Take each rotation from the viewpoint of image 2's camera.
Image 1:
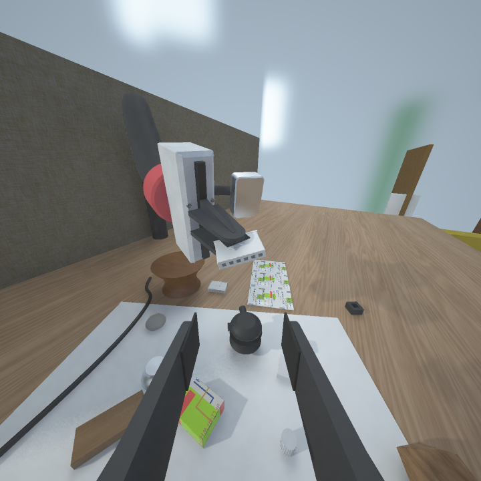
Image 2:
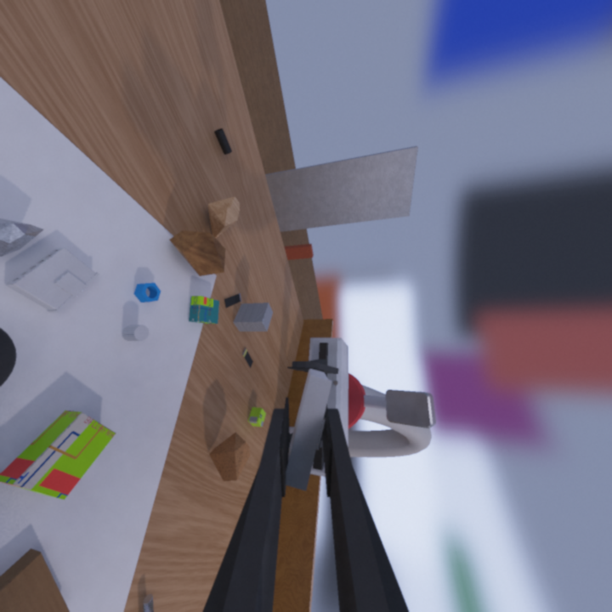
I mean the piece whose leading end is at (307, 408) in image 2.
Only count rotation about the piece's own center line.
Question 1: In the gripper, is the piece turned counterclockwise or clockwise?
Clockwise
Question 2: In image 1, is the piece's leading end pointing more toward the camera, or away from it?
Toward
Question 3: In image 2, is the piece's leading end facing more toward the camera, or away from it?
Away
